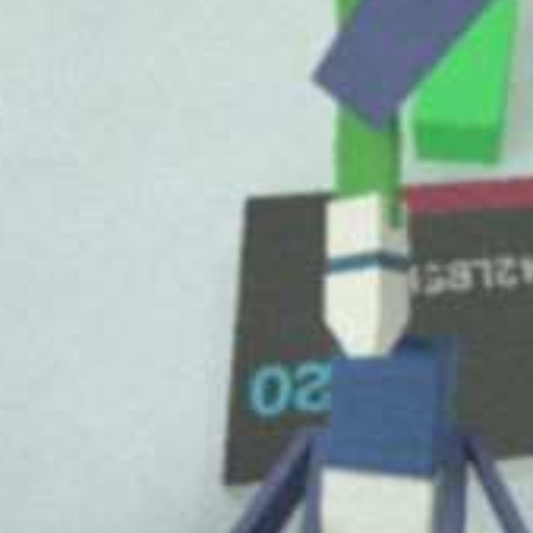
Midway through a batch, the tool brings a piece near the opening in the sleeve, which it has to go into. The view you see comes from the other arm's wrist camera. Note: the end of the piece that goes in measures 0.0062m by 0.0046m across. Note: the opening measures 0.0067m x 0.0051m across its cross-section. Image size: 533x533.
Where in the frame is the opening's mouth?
x=398, y=341
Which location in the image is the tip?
x=368, y=355
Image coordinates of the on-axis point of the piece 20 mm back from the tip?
x=367, y=155
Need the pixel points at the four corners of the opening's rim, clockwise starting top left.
x=360, y=343, x=373, y=333, x=433, y=340, x=424, y=350
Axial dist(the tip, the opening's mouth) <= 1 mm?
yes
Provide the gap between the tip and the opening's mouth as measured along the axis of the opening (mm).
0.8 mm
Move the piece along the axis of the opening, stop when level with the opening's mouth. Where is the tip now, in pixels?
x=367, y=363
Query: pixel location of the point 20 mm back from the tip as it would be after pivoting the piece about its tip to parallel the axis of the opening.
x=381, y=145
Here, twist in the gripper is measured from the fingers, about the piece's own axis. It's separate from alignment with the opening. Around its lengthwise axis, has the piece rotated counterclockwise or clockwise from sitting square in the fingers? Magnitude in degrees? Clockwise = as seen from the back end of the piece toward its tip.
clockwise, 22°
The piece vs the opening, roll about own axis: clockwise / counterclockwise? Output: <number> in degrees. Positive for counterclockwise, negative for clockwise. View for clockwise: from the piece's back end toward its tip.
-24
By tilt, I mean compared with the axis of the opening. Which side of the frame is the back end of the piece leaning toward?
Left
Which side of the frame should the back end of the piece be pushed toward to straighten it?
Right
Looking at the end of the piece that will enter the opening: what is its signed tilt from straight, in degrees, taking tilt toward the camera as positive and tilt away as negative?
21°
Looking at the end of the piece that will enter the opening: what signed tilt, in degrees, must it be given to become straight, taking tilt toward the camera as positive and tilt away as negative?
-21°
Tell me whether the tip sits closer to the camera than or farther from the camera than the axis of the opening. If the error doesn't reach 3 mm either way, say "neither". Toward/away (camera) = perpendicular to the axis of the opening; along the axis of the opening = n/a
closer
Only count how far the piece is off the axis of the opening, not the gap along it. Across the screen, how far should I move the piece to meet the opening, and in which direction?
2.9 mm to the right
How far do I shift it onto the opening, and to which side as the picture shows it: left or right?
2.9 mm to the right
